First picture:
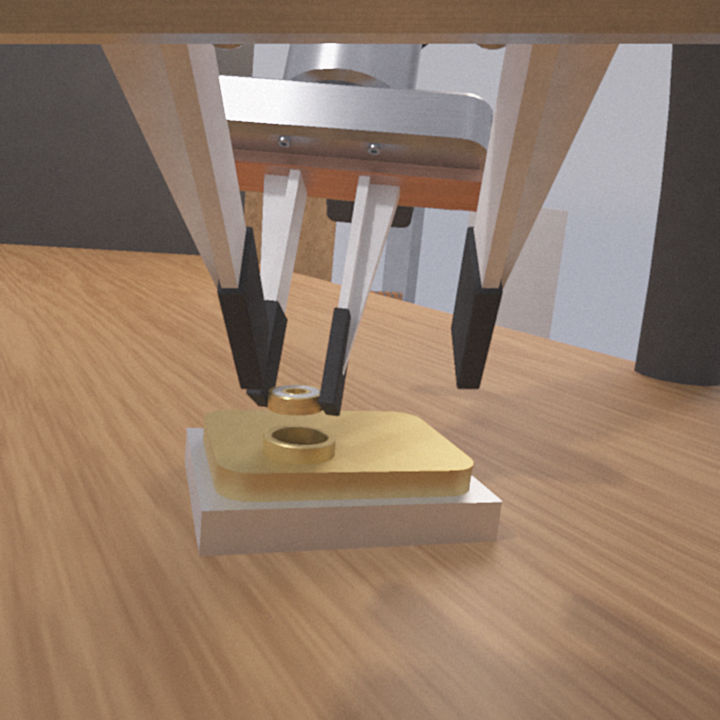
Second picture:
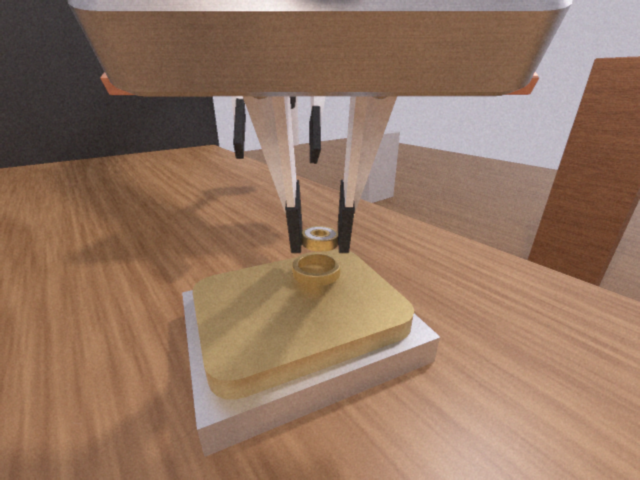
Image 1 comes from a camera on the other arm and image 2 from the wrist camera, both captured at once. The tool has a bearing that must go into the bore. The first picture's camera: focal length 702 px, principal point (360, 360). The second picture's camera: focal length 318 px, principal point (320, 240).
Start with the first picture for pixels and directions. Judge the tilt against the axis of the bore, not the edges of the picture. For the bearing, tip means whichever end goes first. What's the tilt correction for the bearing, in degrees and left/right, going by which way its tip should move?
3.1° left
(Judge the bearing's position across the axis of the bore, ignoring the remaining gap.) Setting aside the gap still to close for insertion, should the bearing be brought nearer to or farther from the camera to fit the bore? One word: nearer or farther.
farther
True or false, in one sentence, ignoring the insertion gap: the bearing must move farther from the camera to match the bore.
True, it must move farther from the camera.
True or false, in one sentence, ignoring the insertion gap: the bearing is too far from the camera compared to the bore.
False, it is not too far from the camera.
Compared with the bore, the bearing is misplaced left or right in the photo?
Left
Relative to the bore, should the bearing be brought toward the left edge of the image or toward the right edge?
It should be brought toward the right edge.
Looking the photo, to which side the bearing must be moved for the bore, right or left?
Right
